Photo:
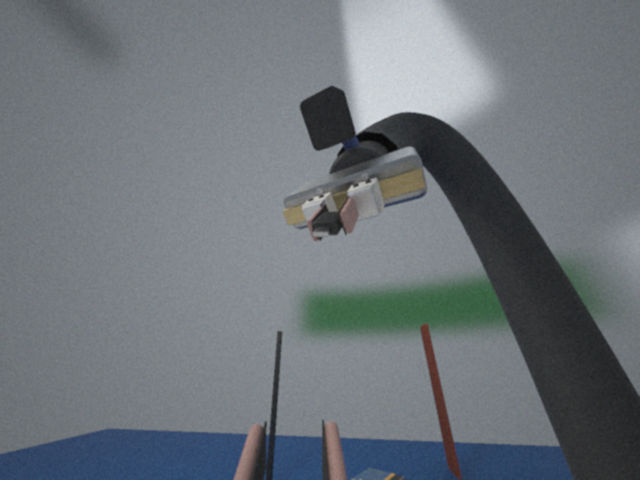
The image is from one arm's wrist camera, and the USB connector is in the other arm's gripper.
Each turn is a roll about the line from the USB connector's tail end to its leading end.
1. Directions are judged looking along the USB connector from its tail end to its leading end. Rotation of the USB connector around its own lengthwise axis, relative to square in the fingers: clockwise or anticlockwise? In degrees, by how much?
14° anticlockwise
